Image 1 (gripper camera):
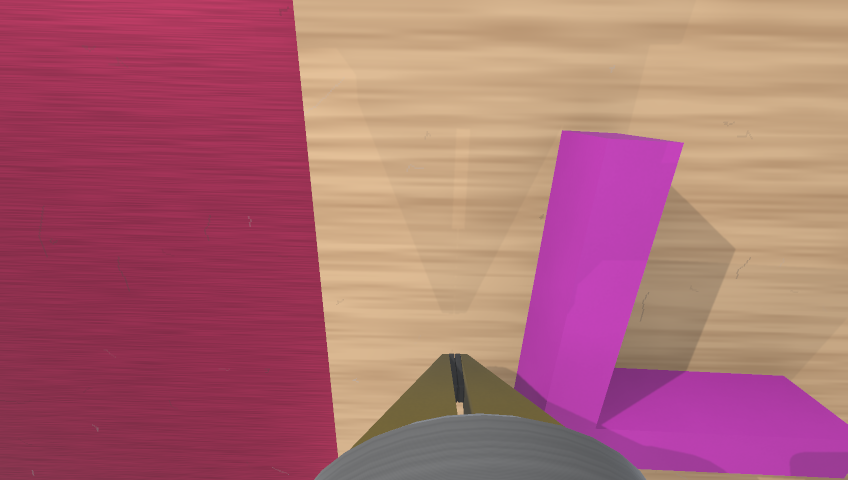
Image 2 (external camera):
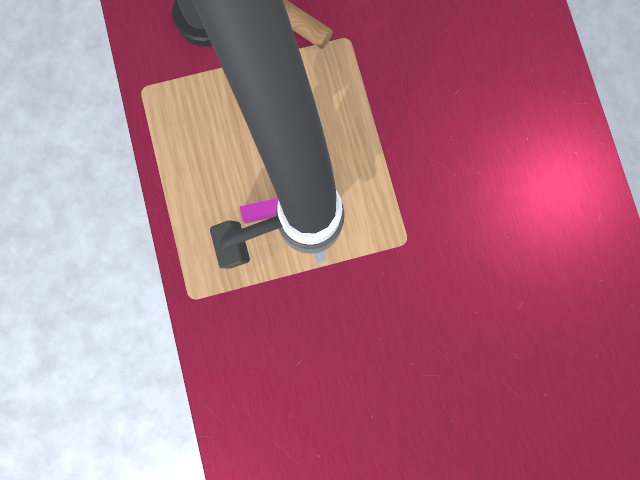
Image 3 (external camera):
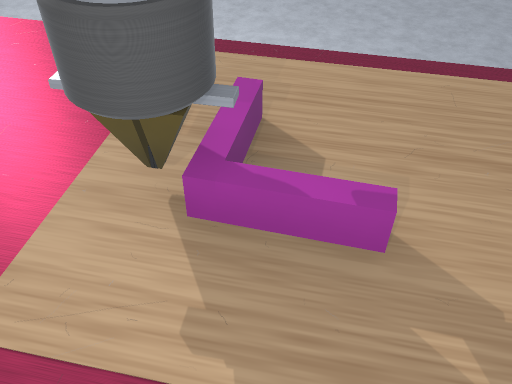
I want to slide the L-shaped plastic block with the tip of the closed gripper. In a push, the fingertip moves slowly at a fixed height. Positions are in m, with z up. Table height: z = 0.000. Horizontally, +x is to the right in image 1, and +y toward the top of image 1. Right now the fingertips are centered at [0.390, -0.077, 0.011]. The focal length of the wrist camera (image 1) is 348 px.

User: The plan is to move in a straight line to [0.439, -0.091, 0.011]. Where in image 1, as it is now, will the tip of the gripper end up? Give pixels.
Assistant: [577, 389]

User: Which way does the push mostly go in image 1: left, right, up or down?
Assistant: right

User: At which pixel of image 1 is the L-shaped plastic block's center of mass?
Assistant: [631, 361]

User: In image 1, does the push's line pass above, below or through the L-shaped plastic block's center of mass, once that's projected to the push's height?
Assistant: Below it

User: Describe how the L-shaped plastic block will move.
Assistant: It slides, and turns counterclockwise by about 10° (seen from above).

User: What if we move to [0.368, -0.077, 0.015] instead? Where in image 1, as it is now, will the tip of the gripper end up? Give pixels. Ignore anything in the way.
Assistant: [397, 367]
